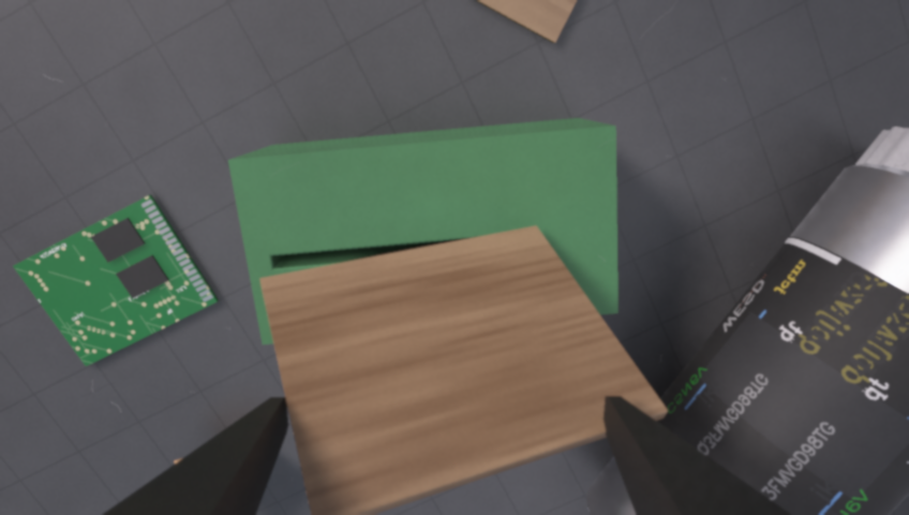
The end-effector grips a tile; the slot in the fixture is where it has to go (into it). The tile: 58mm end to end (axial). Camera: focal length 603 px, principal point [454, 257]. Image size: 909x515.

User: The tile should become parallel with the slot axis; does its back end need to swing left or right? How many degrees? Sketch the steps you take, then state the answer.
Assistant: Leading end at [408, 253]
50 mm back along its center line: [491, 431]
If it were straight, that would be at [393, 335]
The difference has a component of 98.0 px right
At about 5.76 px/mm, that's 98.0 / 5.76 = 17.0 mm
Its back end leans asin(17.0 / 50) = 20° that way, so its leading end points left
Final answer: 20° left
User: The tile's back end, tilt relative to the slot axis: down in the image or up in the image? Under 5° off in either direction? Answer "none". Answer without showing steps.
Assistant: down
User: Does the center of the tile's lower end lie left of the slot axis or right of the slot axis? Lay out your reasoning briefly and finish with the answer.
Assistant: Leading end at [408, 253], slot at [403, 251]
Gap along the axis ≈ 13.9 mm
Pushed straight in, it lands at [410, 239]
Its miss has a component of 7.2 px right
Scale that way ≈ 3.8 px/mm
Offset = 7.2 / 3.8 = 1.9 mm
Final answer: right
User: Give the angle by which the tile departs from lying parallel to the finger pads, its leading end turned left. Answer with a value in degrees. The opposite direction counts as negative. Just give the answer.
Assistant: 21
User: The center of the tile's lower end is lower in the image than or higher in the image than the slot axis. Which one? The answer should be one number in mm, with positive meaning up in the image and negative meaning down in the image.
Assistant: 3.1
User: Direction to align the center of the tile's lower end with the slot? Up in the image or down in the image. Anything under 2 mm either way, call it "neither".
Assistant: down
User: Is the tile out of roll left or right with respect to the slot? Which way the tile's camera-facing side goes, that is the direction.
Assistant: right
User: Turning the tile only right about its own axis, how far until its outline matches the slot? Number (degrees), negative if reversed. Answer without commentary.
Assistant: -5
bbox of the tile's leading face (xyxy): [261, 225, 535, 285]
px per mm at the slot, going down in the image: 3.7
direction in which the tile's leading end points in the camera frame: [-0.36, -0.67, 0.65]
